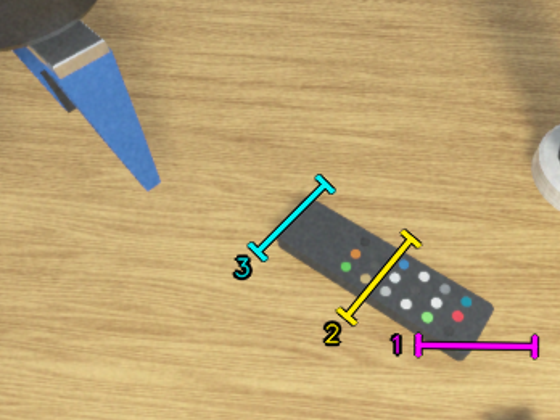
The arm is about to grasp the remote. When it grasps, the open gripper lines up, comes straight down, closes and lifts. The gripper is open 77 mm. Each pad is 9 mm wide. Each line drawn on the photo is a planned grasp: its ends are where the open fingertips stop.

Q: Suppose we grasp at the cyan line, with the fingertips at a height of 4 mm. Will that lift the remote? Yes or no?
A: No
